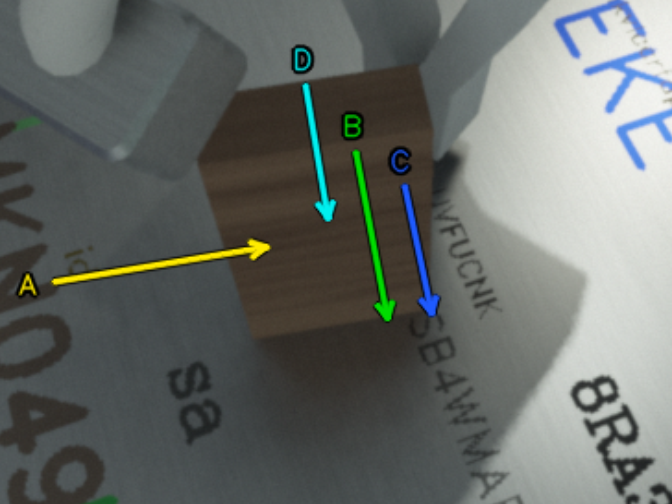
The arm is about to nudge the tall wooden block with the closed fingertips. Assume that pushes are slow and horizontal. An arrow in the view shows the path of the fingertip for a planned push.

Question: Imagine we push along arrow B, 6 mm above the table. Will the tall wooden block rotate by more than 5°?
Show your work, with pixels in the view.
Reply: The push goes from [356, 152] to [387, 318].
In the view, it goes mostly down.
The center of mass is at [325, 217]. Projected to the push's height, it's at [335, 285].
The push's line passes right of the center of mass.
Pushing down, right of the center of mass, turns it clockwise.
Answer: Yes.
